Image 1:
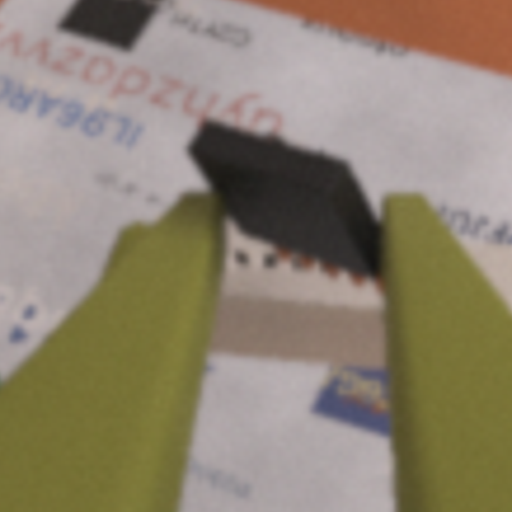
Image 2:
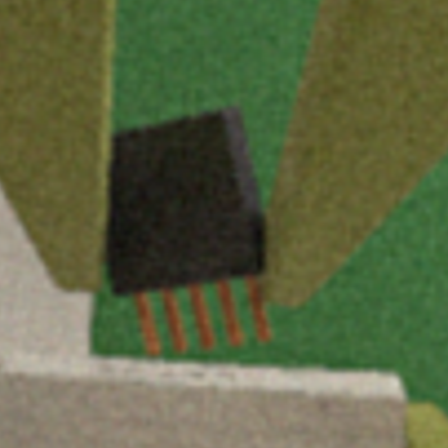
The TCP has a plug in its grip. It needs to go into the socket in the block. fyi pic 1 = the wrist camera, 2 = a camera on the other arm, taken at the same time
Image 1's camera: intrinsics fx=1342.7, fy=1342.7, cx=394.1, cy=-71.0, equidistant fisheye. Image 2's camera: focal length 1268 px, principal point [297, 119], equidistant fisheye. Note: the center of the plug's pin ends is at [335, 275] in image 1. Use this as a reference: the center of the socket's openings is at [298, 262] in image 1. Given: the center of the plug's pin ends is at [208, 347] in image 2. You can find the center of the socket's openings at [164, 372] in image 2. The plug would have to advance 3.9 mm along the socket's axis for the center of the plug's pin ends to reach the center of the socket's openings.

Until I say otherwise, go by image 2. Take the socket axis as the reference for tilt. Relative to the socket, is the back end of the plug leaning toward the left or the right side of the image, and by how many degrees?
Toward the left side, 16 degrees
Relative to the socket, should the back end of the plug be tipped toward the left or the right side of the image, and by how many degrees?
Toward the right side, 16 degrees
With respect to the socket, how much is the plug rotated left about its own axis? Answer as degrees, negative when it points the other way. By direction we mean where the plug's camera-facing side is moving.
23
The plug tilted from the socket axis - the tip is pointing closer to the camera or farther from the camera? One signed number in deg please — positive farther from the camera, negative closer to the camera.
-1
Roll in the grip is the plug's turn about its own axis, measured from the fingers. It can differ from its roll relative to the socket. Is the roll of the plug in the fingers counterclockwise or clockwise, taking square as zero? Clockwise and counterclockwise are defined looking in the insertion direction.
clockwise
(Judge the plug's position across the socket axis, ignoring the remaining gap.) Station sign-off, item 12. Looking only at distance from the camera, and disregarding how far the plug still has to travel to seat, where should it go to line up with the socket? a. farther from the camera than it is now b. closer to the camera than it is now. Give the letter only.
a
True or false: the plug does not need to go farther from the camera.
False
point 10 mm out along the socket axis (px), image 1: [294, 221]
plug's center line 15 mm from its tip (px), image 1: [295, 208]
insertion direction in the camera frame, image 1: [-0.01, 0.68, 0.73]
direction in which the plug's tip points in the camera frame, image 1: [0.26, 0.68, 0.68]
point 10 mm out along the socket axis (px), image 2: [168, 286]
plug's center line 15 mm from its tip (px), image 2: [178, 217]
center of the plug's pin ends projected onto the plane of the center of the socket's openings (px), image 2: [207, 381]
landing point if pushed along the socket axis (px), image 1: [335, 290]
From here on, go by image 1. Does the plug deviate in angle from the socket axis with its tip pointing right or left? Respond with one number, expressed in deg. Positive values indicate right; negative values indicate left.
15
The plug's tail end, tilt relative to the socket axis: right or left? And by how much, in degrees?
15° left
